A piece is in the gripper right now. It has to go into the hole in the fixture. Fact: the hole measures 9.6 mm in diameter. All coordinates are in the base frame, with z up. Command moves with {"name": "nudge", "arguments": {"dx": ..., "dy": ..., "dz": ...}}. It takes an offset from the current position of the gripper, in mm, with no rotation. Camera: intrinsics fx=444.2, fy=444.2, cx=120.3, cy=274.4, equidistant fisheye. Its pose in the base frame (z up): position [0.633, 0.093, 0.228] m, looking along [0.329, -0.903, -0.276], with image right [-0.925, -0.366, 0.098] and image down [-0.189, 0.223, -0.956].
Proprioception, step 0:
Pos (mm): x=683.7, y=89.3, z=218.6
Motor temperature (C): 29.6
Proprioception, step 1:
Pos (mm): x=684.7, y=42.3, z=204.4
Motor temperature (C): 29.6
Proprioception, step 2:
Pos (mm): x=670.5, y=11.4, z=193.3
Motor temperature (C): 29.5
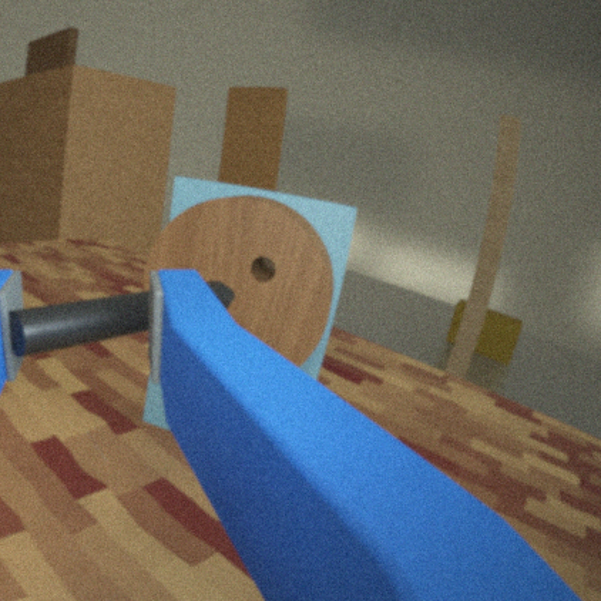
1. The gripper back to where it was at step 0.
{"name": "nudge", "arguments": {"dx": 13.2, "dy": 77.9, "dz": 25.3}}

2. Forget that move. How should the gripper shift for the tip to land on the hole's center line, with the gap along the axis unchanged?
{"name": "nudge", "arguments": {"dx": -0.2, "dy": 0.0, "dz": -1.5}}
